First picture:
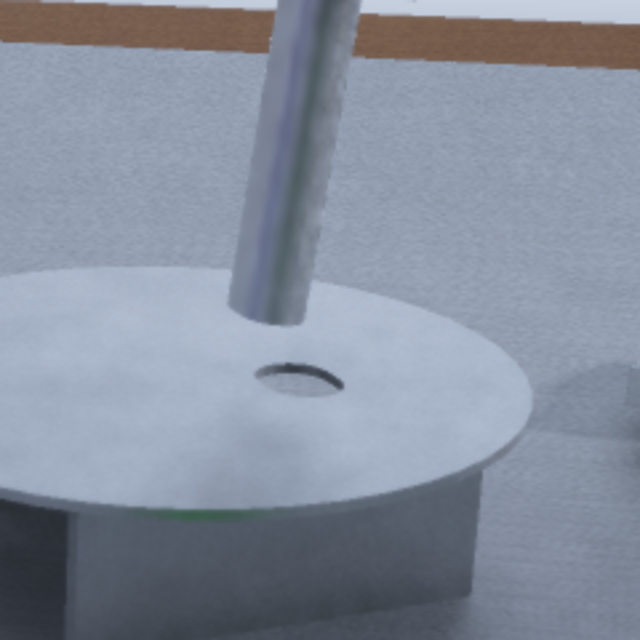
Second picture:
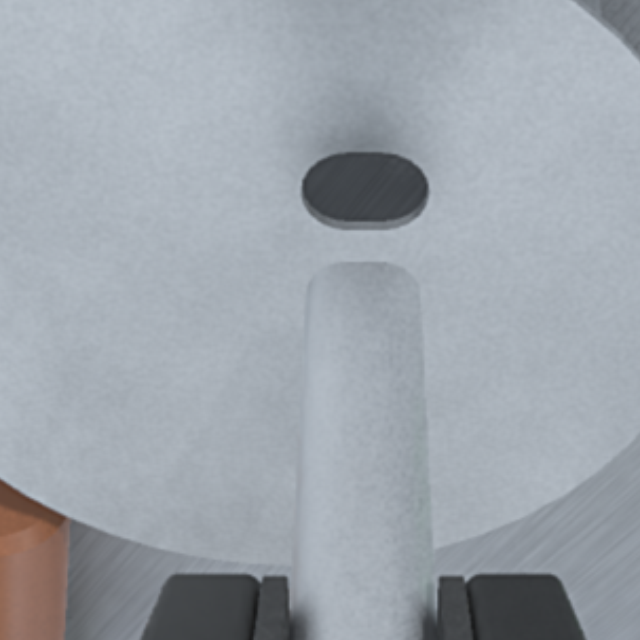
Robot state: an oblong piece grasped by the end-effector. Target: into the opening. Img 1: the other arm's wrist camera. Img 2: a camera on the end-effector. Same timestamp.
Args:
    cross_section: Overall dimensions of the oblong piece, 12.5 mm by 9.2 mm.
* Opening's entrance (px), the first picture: (299, 380)
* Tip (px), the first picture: (265, 312)
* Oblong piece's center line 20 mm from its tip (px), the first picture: (289, 172)
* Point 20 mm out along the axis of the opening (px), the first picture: (308, 243)
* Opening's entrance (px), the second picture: (365, 192)
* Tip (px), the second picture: (363, 296)
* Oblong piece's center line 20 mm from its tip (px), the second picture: (363, 413)
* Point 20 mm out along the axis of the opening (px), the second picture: (364, 315)
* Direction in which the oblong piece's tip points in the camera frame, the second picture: [0.00, -0.60, 0.80]
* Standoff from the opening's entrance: 11 mm
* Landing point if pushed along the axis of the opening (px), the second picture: (363, 233)
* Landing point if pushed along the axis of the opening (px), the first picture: (261, 384)
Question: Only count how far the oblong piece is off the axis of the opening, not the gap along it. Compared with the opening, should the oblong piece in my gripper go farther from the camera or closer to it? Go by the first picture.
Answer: It should go farther from the camera.
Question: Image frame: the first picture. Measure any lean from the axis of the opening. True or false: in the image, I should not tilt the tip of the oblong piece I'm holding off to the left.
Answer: True
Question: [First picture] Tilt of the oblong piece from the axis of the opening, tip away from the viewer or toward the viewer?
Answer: Toward
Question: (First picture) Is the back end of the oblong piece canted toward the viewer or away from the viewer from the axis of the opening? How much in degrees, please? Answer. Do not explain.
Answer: 3° away
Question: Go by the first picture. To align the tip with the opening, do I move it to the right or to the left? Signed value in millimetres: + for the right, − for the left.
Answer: +5
